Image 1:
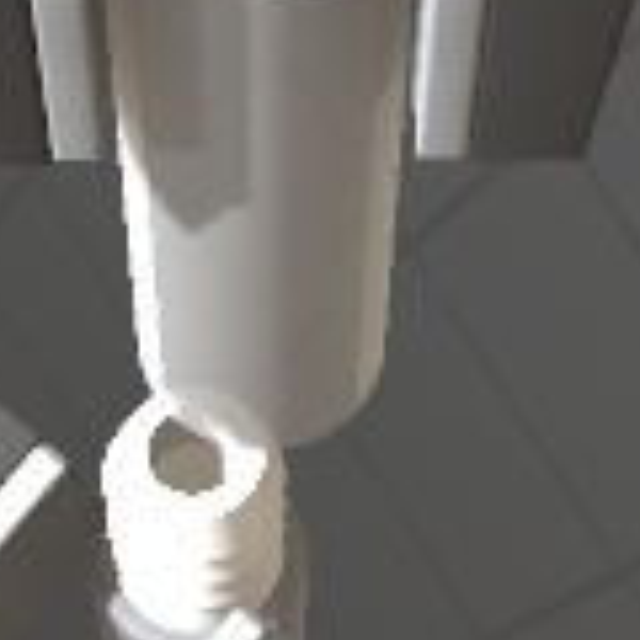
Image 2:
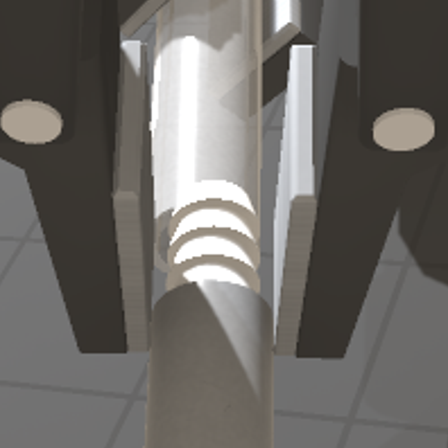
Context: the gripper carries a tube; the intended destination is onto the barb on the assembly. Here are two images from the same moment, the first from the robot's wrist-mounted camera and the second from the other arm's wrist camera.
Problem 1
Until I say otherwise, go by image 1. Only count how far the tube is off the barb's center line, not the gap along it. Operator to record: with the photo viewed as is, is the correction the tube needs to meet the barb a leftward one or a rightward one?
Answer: Leftward
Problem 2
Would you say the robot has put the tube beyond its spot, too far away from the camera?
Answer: Yes
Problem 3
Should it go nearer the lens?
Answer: Yes
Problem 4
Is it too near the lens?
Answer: No
